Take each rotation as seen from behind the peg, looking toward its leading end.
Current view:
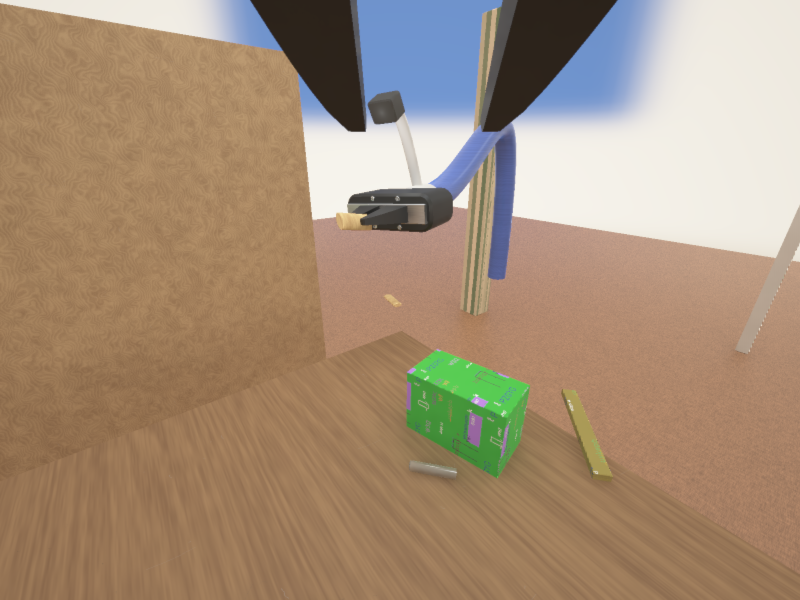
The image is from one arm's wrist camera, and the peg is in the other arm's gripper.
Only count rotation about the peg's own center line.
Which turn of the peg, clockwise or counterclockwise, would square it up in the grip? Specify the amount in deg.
counterclockwise, 21.4°
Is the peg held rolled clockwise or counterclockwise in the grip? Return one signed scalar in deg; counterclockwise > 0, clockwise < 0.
-21.4
